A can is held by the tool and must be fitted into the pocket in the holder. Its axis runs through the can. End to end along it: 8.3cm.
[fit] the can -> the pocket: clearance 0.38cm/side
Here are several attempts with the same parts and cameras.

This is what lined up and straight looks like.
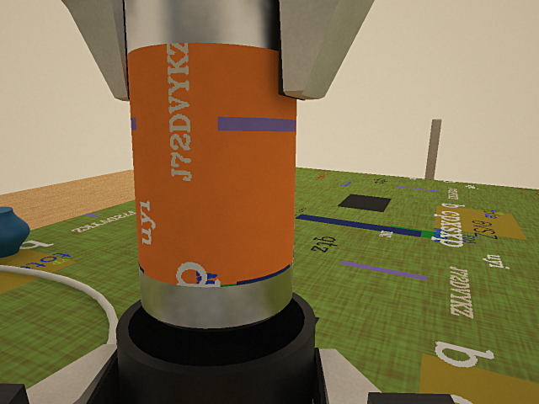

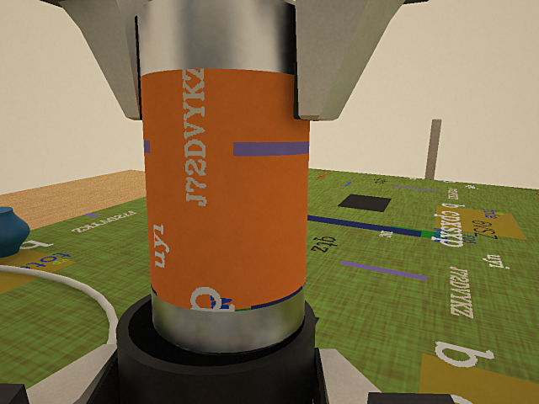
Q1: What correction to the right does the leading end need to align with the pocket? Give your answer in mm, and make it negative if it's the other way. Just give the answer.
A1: -3
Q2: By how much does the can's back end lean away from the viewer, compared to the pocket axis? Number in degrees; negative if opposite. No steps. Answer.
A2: 0
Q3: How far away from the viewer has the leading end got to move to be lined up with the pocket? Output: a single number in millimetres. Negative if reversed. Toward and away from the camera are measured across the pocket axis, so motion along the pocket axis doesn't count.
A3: 2
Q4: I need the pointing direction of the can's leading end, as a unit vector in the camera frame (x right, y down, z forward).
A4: [-0.01, 0.98, 0.18]

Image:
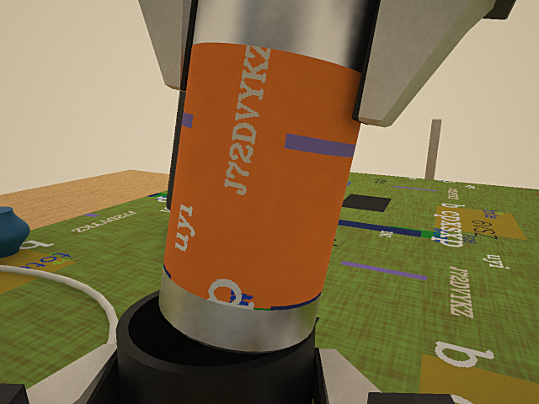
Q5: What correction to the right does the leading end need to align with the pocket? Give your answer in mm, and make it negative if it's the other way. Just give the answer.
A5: -5
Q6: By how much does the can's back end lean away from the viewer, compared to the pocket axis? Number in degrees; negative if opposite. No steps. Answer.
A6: -3
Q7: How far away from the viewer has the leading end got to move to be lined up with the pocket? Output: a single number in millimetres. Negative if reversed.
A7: 6
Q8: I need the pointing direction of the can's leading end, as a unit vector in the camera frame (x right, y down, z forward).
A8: [-0.18, 0.96, 0.21]

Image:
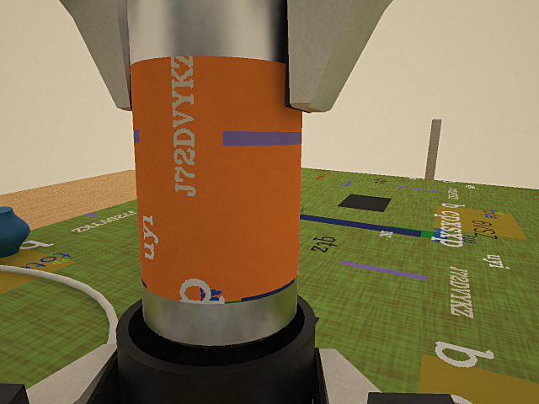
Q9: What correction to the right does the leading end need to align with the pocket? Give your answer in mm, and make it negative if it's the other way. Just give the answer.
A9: -1
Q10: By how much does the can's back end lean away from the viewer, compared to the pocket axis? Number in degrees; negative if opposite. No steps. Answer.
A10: 0
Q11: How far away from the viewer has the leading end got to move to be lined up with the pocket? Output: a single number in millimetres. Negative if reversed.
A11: 3
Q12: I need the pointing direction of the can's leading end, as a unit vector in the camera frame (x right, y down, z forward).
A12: [-0.01, 0.98, 0.18]

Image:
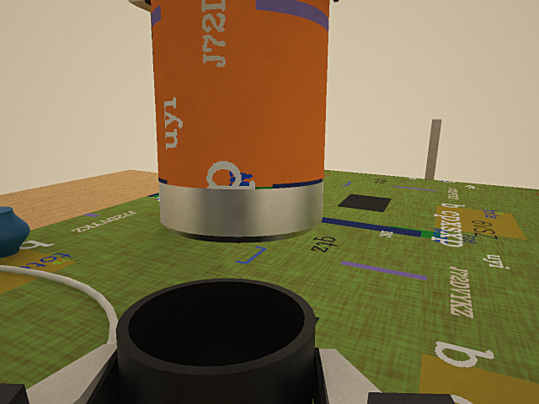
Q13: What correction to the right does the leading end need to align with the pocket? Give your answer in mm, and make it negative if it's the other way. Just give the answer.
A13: -7
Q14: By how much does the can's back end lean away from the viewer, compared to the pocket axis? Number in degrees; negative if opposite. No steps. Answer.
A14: 1
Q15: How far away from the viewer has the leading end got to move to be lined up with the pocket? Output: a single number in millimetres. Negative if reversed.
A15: 4
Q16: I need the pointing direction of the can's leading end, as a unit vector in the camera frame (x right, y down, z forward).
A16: [-0.01, 0.99, 0.17]

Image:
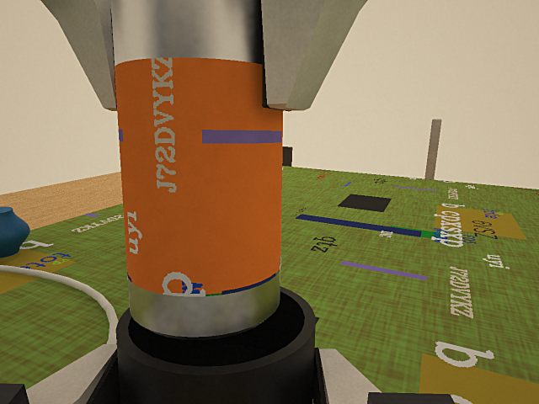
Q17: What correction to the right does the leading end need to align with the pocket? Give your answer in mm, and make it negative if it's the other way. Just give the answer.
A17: 3
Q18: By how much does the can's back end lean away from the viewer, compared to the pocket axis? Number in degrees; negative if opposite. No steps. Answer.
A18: 0
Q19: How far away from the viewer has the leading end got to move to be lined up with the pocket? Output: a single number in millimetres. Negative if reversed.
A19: -1
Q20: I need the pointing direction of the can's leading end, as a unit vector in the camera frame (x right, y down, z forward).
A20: [-0.01, 0.98, 0.18]

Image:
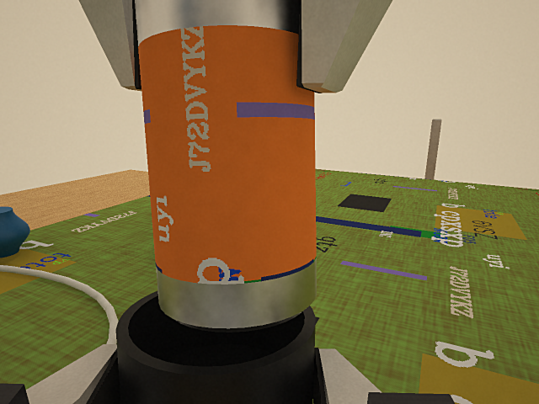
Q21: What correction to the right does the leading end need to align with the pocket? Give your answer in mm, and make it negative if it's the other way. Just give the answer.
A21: -6
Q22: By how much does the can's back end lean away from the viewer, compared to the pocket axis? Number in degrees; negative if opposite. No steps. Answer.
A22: 2
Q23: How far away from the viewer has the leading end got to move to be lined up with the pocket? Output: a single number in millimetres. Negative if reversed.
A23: 5
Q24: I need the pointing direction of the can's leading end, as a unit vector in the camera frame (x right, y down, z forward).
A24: [0.03, 0.99, 0.15]

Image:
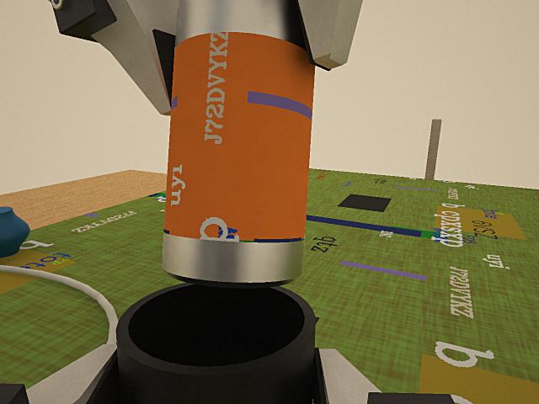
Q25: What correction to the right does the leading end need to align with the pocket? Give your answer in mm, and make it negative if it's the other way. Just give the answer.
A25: -4
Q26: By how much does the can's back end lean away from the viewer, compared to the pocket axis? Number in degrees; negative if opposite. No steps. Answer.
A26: 10
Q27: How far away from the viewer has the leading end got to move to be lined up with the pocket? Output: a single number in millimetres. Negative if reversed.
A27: -8
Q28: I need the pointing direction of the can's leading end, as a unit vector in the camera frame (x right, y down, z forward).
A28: [-0.06, 1.00, 0.00]
